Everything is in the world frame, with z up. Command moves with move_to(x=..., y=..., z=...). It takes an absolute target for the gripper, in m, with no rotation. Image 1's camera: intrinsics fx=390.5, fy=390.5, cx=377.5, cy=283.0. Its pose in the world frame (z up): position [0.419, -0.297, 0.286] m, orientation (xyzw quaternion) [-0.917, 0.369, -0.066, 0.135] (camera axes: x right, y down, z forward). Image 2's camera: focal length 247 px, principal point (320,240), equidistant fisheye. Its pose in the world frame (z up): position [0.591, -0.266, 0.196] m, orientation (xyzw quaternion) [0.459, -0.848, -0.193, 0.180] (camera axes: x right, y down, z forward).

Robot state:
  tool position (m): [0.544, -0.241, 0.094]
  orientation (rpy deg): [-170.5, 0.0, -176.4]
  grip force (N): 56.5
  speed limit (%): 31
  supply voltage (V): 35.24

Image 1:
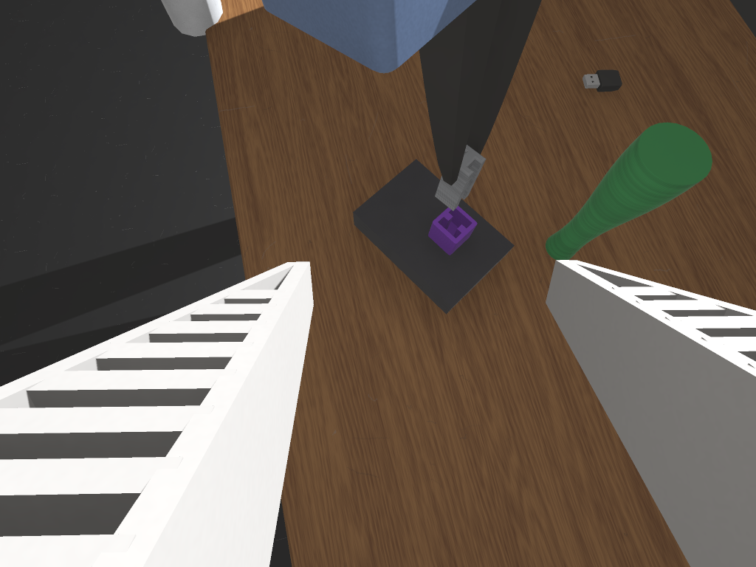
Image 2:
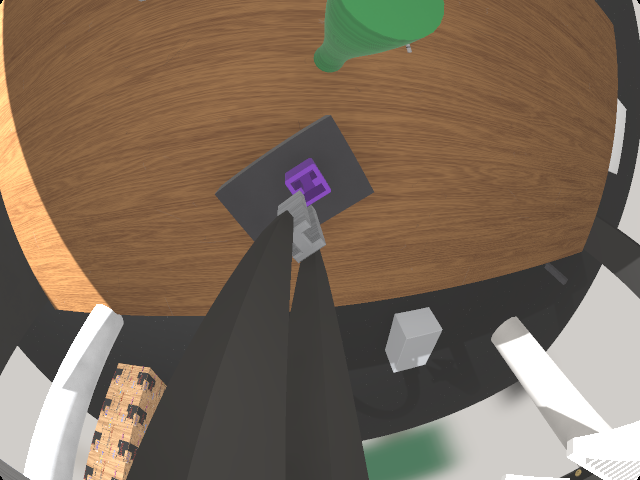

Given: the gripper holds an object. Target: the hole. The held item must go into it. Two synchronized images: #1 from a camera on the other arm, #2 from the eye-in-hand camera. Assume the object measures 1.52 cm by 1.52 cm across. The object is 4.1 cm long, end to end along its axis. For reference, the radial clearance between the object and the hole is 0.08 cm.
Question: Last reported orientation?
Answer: [-170.5, 0.0, -176.4]
